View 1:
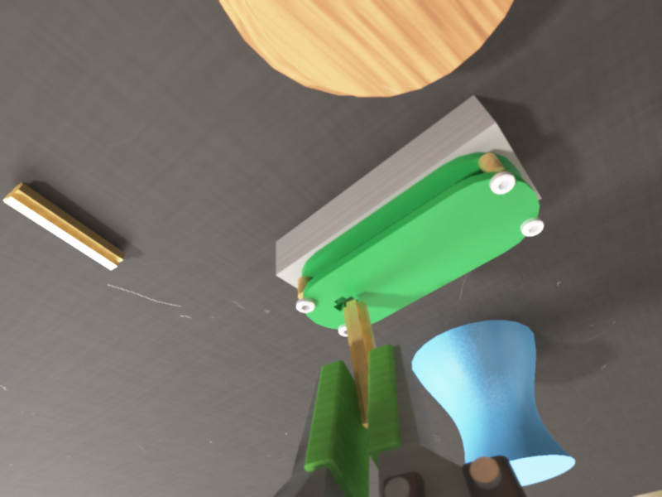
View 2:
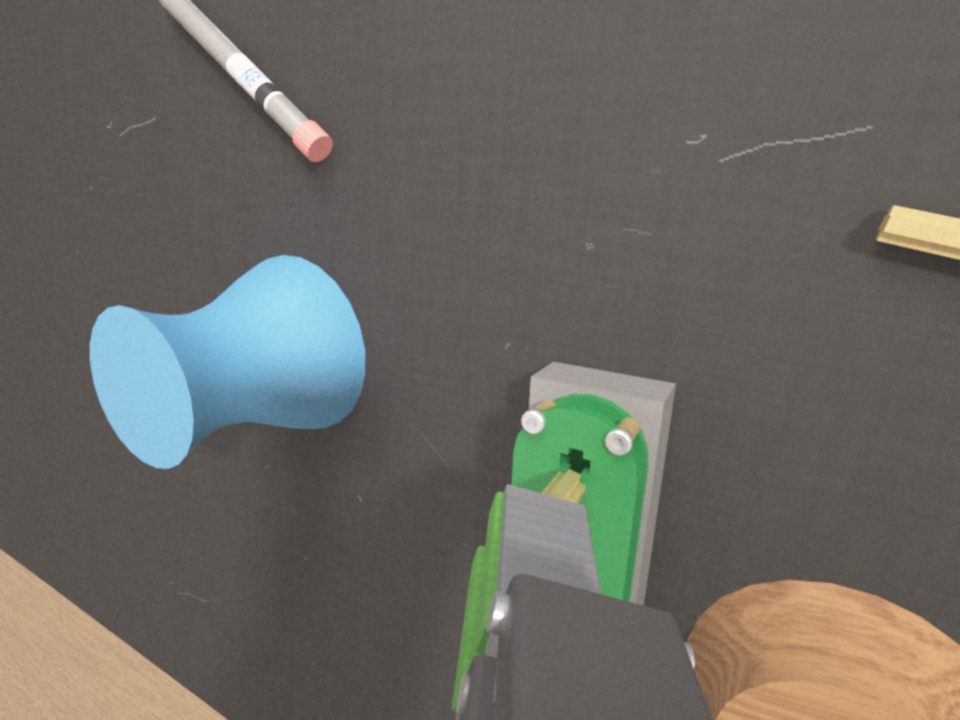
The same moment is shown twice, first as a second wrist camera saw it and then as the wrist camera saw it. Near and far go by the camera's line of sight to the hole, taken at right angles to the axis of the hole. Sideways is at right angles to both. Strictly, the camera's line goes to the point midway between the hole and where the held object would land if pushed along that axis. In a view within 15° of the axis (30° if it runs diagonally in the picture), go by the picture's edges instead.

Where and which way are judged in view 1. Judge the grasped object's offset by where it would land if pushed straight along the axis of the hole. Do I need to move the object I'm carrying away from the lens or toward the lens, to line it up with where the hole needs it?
I need to move it away from the lens.

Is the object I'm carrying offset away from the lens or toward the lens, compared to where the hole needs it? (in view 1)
It's offset toward the lens.

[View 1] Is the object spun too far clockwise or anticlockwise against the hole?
clockwise

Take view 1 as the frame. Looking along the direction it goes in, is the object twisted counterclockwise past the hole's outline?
No.

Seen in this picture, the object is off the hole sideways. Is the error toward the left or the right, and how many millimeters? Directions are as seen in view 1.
Toward the right, 3.0 mm

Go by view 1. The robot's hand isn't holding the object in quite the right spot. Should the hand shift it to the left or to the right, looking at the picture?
It should shift it to the left.
